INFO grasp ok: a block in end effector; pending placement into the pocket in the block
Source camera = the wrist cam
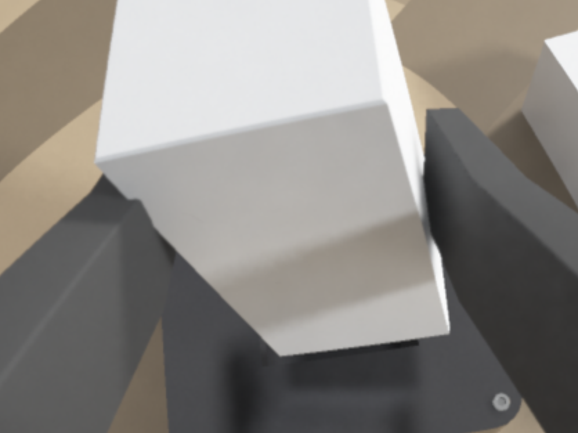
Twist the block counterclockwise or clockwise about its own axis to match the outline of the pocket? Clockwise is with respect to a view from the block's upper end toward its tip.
counterclockwise

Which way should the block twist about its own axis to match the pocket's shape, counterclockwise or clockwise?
counterclockwise

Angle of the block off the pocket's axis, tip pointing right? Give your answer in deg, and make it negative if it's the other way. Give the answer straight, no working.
13.1

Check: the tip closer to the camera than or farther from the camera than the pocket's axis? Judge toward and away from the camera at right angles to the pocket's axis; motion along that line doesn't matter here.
closer

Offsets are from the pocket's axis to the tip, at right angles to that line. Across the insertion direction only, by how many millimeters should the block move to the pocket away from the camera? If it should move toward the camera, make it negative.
+3.6 mm

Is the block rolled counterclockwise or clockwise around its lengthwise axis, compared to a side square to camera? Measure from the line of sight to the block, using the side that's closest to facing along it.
clockwise
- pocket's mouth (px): (330, 283)
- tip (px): (357, 267)
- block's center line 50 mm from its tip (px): (292, 135)
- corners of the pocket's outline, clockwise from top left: (247, 226), (391, 207), (419, 345), (262, 366)
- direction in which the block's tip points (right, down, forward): [0.30, 0.45, 0.84]
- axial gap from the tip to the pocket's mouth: 18.3 mm
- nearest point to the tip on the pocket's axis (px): (330, 250)
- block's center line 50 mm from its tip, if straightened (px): (368, 132)
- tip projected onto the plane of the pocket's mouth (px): (355, 299)
